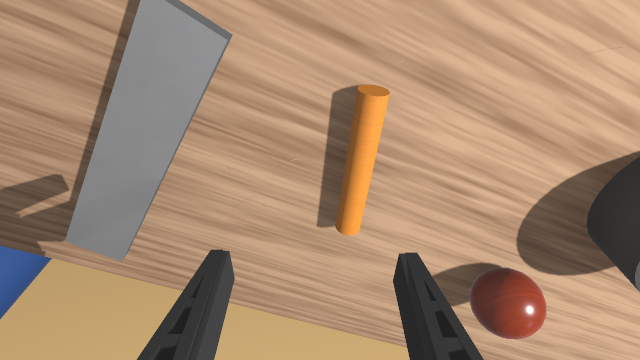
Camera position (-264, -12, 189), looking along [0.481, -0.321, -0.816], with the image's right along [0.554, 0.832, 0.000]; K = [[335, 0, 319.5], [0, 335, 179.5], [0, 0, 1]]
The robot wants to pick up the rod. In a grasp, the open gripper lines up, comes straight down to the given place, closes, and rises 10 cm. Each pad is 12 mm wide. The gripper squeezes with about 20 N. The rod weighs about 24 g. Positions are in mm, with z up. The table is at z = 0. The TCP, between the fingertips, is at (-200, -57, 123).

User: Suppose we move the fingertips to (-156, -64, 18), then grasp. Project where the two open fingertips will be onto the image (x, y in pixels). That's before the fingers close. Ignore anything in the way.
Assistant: (309, 175) and (386, 177)

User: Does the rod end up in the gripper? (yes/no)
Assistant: no

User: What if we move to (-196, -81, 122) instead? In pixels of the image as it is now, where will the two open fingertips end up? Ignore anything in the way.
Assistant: (186, 297) and (333, 299)

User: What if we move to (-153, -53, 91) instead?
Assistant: (328, 263) and (438, 265)

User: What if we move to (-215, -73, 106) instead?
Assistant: (176, 218) and (322, 220)

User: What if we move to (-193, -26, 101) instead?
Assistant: (331, 189) and (476, 192)

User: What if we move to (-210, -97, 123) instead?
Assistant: (117, 295) and (267, 297)

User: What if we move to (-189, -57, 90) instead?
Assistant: (270, 214) and (393, 216)

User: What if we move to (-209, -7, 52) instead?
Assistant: (347, 70) and (464, 73)

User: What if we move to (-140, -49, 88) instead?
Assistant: (350, 272) and (454, 273)
